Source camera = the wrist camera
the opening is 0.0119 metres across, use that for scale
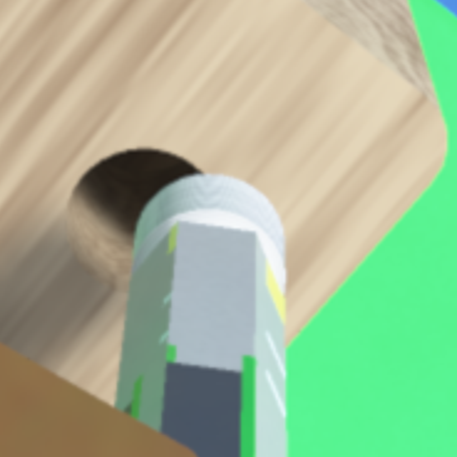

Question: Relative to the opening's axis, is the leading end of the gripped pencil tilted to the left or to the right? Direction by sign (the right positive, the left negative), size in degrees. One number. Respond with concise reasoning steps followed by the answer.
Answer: Leading end at [209, 239]
30 mm back along its center line: [199, 429]
If it were straight, that would be at [220, 433]
The difference has a component of 20.8 px to the left
At about 16.78 px/mm, that's 20.8 / 16.78 = 1.2 mm
Its back end leans asin(1.2 / 30) = 2° that way, so its leading end points to the right
Answer: +2
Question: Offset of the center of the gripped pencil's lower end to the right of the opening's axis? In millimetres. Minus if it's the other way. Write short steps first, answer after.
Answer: Leading end at [209, 239], opening at [143, 222]
Gap along the axis ≈ 12.6 mm
Pushed straight in, it lands at [206, 174]
Its miss has a component of 63.6 px to the right
Scale that way ≈ 13.37 px/mm
Offset = 63.6 / 13.37 = 4.8 mm
Answer: +4.8
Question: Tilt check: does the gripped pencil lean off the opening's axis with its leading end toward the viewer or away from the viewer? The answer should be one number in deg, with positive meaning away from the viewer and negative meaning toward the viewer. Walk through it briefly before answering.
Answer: Leading end at [209, 239]
30 mm back along its center line: [199, 429]
If it were straight, that would be at [220, 433]
The difference has a component of 4.8 px toward the viewer
At about 14.98 px/mm, that's 4.8 / 14.98 = 0.3 mm
Its back end leans asin(0.3 / 30) = 1° that way, so its leading end points away from the viewer
Answer: +1
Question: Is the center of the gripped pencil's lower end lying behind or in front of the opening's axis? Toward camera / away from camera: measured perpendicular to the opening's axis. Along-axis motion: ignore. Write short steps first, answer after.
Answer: Leading end at [209, 239], opening at [143, 222]
Gap along the axis ≈ 12.6 mm
Pushed straight in, it lands at [206, 174]
Its miss has a component of 46.0 px toward the viewer
Scale that way ≈ 12.55 px/mm
Offset = 46.0 / 12.55 = 3.7 mm
Answer: in front
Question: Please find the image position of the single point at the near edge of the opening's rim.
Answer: [141, 148]
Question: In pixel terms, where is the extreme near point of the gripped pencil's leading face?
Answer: [208, 183]
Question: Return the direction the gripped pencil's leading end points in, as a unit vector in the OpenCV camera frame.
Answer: [0.05, -0.48, 0.87]
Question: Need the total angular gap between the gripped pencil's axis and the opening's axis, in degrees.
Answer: 2
